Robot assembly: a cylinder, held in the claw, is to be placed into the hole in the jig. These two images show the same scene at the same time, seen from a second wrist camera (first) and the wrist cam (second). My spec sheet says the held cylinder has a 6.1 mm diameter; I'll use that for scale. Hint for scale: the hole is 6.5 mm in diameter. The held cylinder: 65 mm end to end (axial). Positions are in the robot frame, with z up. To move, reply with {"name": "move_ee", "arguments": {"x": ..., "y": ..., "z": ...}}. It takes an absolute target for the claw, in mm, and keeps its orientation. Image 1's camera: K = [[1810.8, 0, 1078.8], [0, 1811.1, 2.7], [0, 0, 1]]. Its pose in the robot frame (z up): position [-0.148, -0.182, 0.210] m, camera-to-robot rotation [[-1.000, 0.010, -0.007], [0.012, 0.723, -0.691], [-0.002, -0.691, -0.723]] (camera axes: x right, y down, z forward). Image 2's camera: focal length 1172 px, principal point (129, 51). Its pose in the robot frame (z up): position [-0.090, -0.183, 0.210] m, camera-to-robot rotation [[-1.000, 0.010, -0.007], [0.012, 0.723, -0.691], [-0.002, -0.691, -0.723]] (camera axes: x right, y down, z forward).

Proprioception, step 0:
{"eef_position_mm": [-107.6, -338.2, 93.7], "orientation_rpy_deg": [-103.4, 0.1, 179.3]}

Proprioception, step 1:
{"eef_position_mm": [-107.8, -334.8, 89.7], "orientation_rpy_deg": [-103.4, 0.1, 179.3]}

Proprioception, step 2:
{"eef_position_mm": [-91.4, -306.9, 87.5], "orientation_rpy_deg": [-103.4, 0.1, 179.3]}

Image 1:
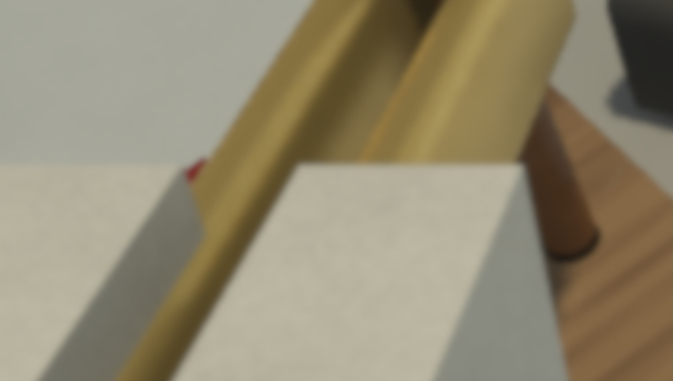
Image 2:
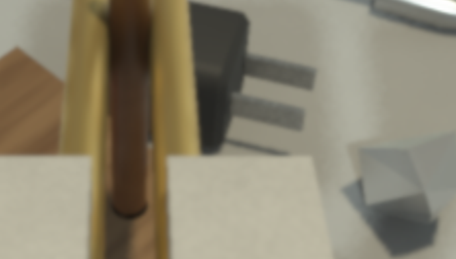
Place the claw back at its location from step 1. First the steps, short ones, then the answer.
Now at [-91.4, -306.9, 87.5]
Move by [-16.4, -27.9, 2.2]
x: -91.4 - 16.4 = -107.8
y: -306.9 - 27.9 = -334.8
z: 87.5 + 2.2 = 89.7
Answer: {"name": "move_ee", "arguments": {"x": -107.8, "y": -334.8, "z": 89.7}}
